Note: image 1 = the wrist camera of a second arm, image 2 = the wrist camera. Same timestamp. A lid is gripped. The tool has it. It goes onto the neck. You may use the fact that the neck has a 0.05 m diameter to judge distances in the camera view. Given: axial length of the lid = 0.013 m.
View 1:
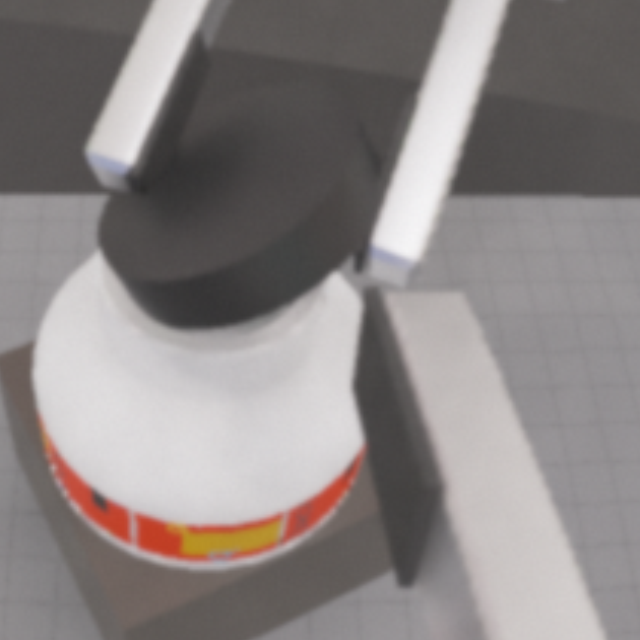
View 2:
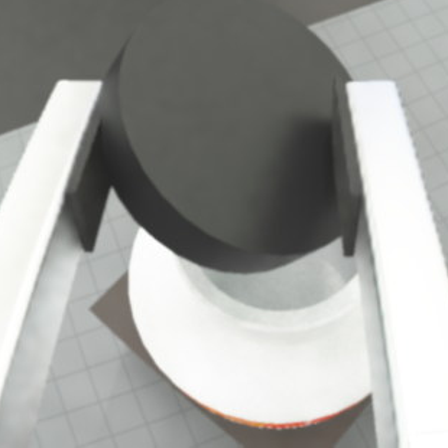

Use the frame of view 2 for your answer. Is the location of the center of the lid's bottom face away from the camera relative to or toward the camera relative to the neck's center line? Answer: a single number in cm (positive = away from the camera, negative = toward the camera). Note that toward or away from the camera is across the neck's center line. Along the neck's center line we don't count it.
0.82
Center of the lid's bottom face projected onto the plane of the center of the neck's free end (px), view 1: x=247, y=301
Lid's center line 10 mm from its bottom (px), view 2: x=251, y=119
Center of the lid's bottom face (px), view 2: x=226, y=141
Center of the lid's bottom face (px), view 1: x=254, y=225
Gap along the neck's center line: 2.40 cm

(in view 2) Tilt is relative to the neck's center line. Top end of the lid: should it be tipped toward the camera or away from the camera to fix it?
away

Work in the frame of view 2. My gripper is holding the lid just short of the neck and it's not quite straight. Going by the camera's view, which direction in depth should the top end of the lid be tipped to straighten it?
Away from the camera
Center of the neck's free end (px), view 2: x=280, y=222
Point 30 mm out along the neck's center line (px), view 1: x=217, y=160

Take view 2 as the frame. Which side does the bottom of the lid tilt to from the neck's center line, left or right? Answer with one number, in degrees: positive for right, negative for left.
-31.1

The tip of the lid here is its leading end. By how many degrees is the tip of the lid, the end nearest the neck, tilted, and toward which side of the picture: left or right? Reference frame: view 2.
31.1° to the left
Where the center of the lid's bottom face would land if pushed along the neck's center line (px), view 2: x=232, y=191
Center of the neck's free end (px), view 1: x=213, y=258

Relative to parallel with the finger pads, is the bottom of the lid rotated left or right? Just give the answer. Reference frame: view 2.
Left

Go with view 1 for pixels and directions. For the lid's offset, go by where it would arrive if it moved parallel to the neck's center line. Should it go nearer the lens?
No

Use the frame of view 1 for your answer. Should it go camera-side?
No.

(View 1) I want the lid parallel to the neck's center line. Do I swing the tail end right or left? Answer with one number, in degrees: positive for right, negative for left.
29.2
